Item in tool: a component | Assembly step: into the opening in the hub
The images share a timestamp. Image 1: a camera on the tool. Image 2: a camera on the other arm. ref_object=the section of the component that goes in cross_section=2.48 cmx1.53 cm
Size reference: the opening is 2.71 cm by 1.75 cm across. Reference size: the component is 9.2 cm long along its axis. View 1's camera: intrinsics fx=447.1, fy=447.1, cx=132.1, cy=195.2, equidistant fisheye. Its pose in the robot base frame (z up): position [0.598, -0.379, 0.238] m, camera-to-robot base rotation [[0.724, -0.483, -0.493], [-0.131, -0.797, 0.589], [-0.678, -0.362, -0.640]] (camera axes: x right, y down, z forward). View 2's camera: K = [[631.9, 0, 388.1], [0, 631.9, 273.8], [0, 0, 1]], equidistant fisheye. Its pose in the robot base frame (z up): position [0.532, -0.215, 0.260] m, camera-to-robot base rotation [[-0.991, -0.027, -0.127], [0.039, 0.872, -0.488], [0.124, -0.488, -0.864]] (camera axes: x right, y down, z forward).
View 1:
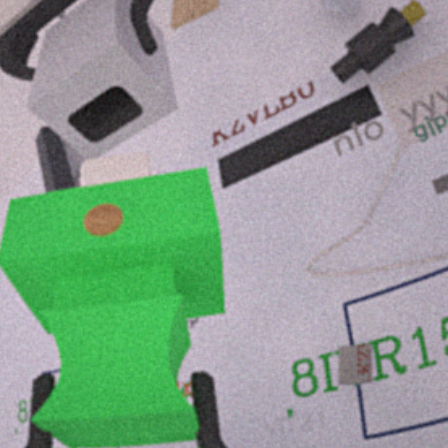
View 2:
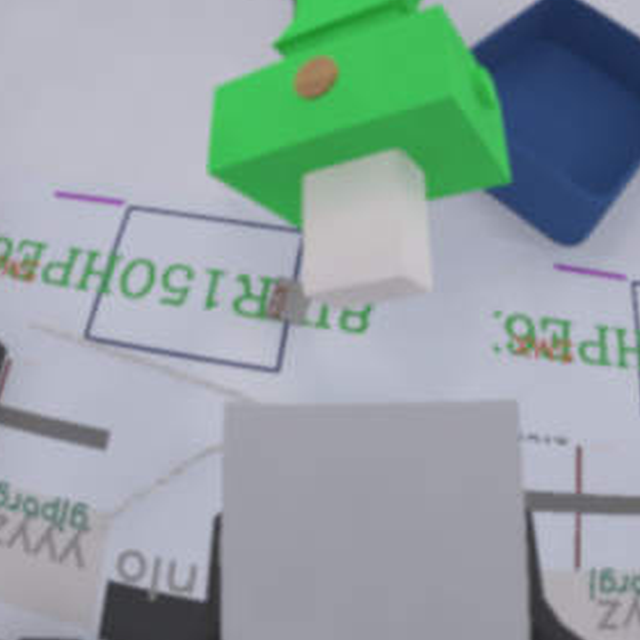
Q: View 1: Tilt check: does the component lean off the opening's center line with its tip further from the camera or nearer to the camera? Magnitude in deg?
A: 3 degrees further

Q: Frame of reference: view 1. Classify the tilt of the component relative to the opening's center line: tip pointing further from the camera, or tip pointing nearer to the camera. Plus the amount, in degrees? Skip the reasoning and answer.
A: 3 degrees further

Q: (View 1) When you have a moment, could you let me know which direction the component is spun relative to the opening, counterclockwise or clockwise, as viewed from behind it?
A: Clockwise

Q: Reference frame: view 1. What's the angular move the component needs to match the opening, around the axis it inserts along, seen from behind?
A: 27 degrees counterclockwise

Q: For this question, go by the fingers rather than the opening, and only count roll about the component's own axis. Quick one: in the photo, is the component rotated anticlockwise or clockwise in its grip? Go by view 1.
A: It's rotated anticlockwise in its grip.

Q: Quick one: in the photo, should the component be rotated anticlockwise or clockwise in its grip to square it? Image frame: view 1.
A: It should be rotated clockwise in its grip.

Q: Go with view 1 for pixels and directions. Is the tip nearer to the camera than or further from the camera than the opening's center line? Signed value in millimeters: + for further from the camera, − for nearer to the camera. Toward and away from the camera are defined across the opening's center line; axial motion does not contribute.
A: +3.4

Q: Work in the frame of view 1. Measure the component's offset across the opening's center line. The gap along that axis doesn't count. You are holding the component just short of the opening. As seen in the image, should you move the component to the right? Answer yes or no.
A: No

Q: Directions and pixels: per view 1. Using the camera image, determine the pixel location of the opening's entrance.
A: (104, 115)

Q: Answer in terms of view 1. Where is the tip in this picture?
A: (119, 170)

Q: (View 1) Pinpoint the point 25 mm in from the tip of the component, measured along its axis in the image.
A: (119, 222)

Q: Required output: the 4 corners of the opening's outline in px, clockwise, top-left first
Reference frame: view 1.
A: (65, 119), (117, 83), (145, 112), (93, 144)

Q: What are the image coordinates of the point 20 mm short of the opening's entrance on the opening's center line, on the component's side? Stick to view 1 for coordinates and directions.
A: (104, 148)

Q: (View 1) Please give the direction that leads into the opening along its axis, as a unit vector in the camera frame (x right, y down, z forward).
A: [-0.04, -0.74, 0.67]

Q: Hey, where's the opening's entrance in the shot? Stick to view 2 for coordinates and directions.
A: (379, 423)

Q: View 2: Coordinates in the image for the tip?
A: (368, 294)

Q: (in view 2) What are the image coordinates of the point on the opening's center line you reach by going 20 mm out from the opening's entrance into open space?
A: (378, 322)

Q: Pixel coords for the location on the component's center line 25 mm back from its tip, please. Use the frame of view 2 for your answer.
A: (363, 187)

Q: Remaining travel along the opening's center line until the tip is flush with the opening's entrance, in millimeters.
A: 28.0 mm

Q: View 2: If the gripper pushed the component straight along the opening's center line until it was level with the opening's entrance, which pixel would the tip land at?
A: (369, 427)

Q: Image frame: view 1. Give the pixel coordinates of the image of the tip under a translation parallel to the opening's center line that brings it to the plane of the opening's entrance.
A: (118, 122)

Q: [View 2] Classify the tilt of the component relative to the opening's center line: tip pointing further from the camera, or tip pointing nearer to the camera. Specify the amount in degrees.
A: 3 degrees further

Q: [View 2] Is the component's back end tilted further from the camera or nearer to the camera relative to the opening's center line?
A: nearer
